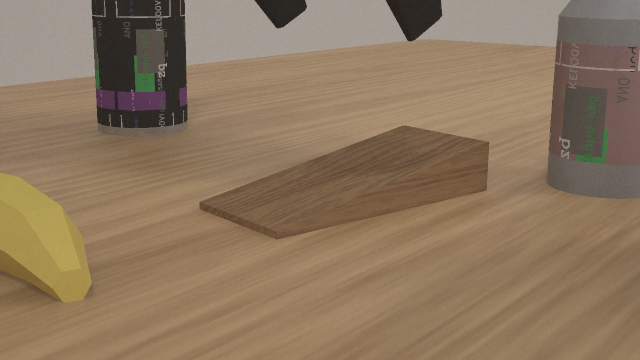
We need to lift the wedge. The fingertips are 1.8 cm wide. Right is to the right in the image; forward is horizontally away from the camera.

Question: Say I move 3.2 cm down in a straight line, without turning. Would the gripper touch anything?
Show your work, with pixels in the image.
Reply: Path of the gripper's tip: (353, 23) to (351, 102)
Height above the table: 7.3 cm to 4.1 cm
Nothing is in the way.
Answer: No.
